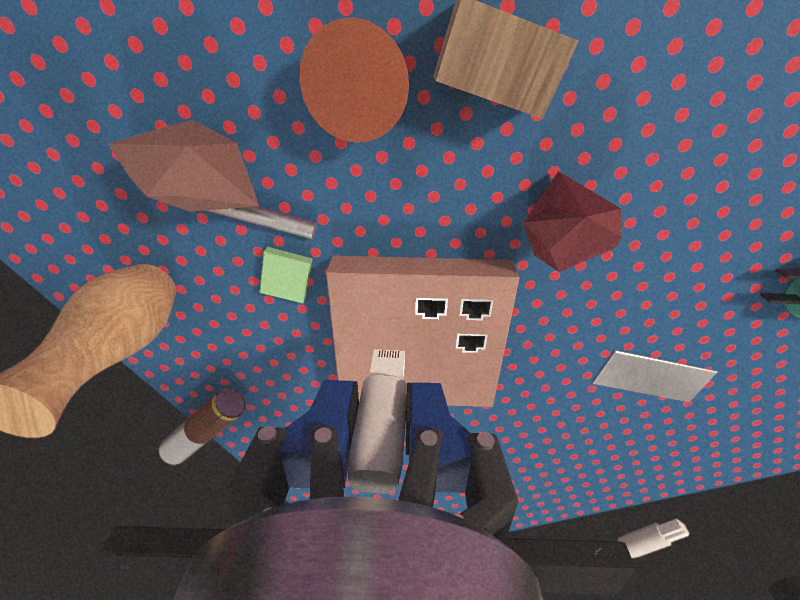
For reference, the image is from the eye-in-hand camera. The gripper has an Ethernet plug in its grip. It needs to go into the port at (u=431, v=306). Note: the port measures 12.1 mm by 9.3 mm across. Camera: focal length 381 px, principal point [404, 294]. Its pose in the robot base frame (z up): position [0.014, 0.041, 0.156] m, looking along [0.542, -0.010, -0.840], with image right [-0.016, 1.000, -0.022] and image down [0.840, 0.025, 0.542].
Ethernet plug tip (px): [389, 355]
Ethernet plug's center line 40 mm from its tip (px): [376, 455]

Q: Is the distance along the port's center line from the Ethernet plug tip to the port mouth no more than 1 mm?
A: no
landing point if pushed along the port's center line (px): [393, 308]
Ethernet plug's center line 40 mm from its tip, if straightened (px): [382, 449]

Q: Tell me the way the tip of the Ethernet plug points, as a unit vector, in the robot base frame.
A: [-0.08, 0.04, -1.00]

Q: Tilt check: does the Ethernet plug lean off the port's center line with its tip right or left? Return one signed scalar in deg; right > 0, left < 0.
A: 2

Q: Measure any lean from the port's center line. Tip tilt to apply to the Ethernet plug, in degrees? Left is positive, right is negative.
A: +2°

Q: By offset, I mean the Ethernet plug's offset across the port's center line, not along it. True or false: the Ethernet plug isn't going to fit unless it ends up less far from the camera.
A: True

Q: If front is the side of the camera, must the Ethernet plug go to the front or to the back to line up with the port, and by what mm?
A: To the front, 1.2 mm.

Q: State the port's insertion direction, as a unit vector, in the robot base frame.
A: [0.00, 0.00, -1.00]

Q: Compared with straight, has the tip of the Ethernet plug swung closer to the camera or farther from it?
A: closer

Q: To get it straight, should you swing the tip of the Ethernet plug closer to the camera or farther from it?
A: farther

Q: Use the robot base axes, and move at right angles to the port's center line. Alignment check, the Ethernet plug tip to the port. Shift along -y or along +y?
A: +y

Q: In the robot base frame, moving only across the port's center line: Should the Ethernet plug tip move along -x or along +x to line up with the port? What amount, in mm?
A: -x, 1.5 mm
